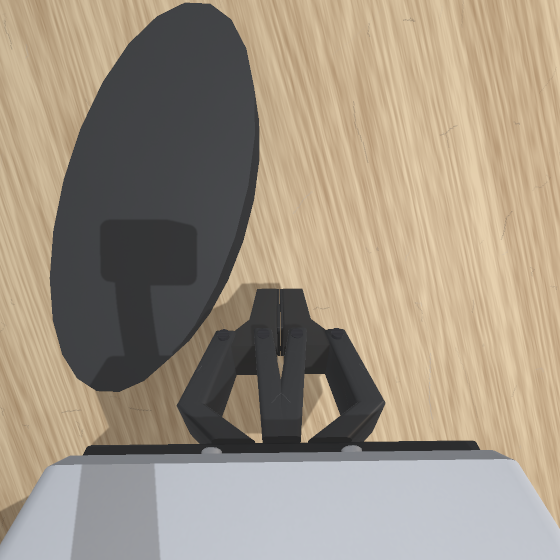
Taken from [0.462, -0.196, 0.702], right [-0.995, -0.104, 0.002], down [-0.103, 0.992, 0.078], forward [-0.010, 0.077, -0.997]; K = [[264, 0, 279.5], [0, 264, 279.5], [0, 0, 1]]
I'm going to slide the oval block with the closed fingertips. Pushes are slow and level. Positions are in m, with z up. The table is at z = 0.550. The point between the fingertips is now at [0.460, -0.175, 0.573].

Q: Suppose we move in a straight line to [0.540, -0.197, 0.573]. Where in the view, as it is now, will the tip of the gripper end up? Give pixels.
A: [119, 240]

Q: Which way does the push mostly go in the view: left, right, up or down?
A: left

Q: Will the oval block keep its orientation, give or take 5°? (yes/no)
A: no
